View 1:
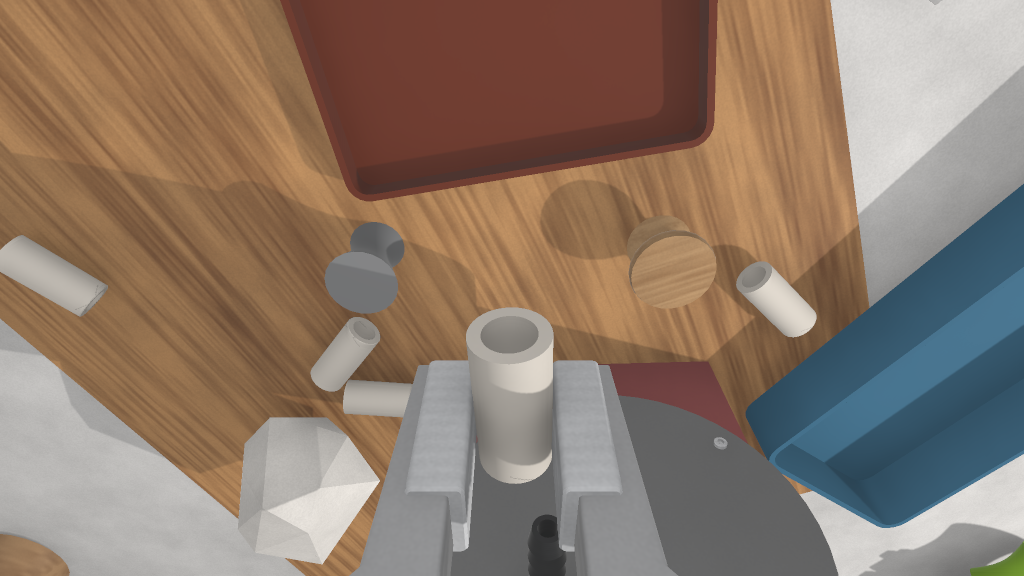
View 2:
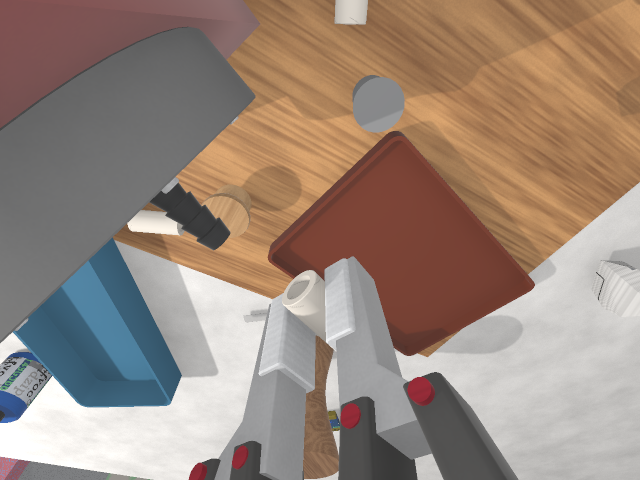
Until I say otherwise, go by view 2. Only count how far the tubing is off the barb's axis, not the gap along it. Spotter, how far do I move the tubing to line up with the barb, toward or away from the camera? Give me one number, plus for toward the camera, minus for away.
-5 mm
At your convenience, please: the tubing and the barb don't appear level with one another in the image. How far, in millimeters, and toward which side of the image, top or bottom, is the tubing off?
Toward the top, 5 mm
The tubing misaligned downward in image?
No
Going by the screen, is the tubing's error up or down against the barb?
The error is up on the screen.
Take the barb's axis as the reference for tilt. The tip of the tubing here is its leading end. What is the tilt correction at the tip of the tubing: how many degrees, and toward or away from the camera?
3° toward the camera
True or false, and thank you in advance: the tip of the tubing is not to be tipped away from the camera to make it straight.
True
